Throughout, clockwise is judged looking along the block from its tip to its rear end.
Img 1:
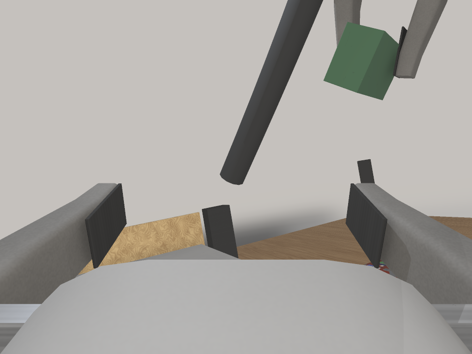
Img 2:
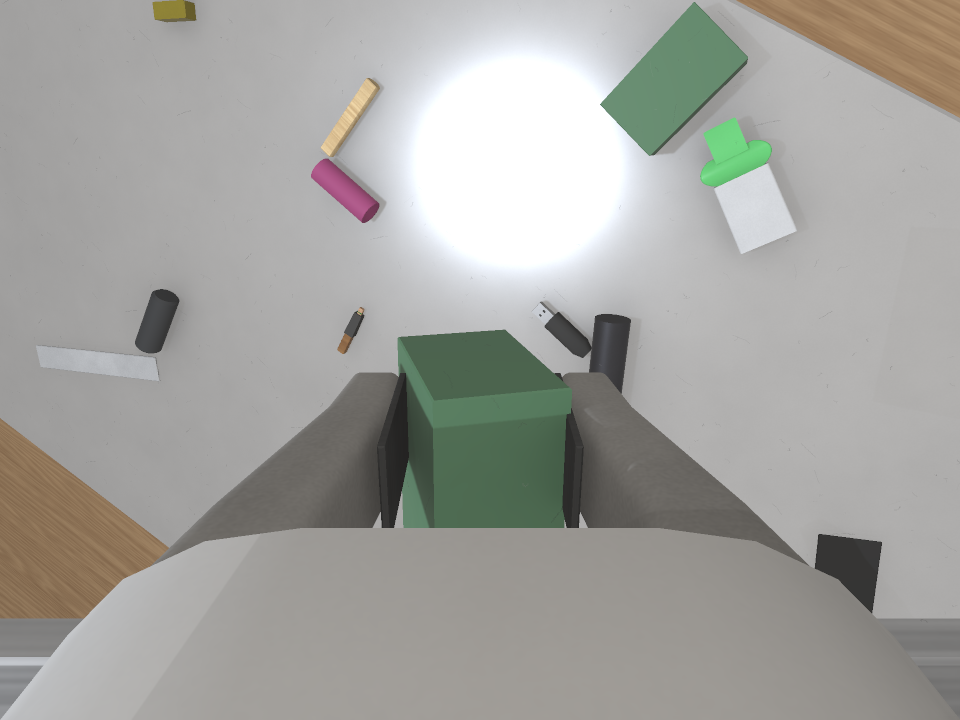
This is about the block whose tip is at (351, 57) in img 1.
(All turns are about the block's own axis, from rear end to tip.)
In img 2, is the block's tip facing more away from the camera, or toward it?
away
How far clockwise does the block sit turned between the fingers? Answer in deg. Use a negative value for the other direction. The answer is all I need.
+16
